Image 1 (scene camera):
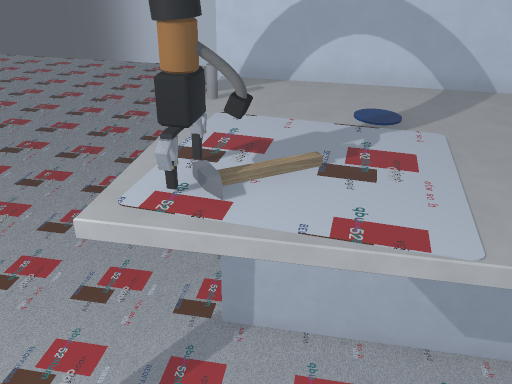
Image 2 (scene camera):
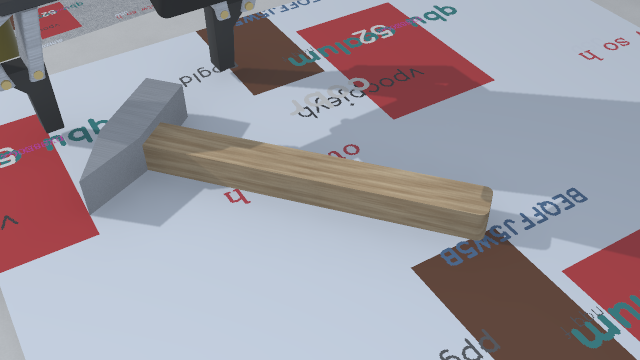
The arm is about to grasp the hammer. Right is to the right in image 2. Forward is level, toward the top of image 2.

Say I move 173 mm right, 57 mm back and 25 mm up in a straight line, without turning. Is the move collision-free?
No
